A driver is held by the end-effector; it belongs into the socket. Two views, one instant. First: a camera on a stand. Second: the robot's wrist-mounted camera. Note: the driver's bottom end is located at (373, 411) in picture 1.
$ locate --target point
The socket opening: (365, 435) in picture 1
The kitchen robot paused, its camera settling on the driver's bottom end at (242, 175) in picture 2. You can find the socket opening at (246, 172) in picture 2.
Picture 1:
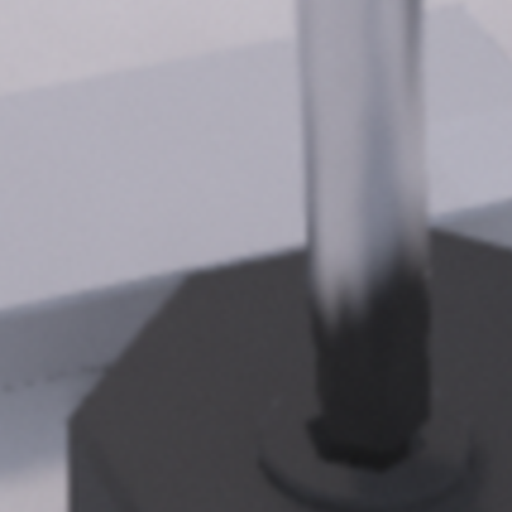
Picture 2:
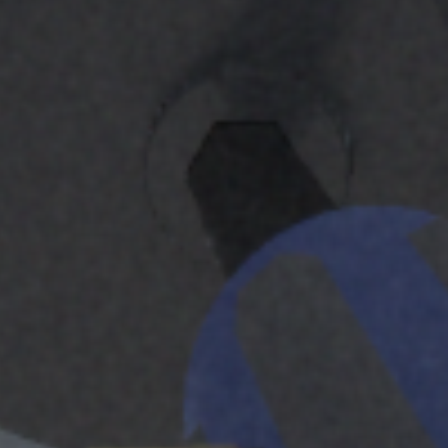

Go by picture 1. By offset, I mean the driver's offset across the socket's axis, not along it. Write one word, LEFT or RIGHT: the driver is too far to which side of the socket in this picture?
RIGHT
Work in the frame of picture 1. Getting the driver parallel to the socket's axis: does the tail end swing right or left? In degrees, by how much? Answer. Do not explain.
2 degrees right
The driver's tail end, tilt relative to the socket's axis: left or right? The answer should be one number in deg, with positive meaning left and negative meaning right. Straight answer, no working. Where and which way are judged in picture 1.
2
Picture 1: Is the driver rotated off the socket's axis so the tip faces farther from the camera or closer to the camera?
farther
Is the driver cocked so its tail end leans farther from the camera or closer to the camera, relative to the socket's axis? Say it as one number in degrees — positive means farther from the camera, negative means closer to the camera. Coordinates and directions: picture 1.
-16
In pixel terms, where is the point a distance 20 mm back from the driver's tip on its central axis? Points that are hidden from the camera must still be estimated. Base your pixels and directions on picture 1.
(367, 231)
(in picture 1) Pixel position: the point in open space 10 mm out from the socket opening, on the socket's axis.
(367, 320)
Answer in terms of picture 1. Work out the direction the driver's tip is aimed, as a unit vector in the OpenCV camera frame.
[0.09, 0.75, 0.66]
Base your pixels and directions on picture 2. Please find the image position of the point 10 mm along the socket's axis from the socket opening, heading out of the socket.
(232, 228)
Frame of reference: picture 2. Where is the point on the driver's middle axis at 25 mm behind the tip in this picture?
(289, 257)
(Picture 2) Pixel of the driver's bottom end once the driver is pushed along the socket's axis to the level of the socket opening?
(246, 161)
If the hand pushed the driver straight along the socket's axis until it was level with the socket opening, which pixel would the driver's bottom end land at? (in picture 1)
(373, 440)
